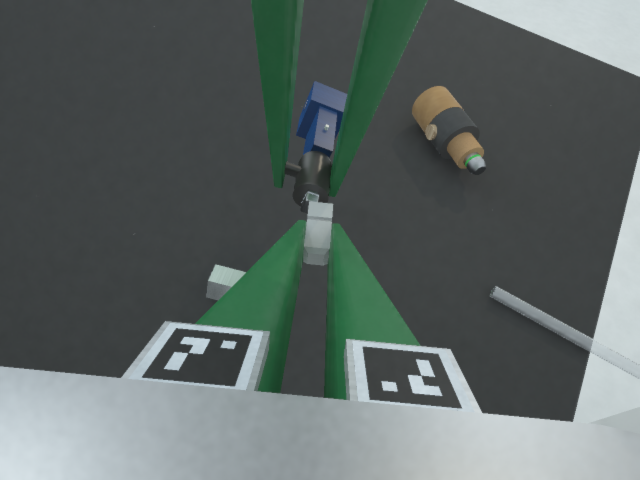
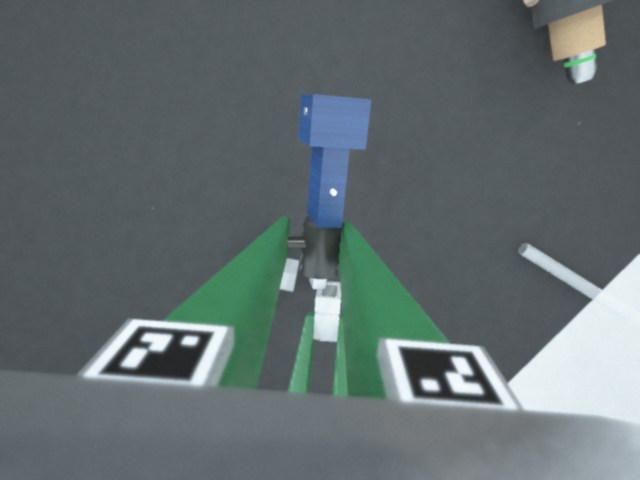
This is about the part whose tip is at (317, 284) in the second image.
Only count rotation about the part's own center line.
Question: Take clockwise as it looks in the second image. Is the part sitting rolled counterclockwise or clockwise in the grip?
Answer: Counterclockwise

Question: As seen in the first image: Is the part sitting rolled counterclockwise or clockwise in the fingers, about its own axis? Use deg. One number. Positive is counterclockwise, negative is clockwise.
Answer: -13
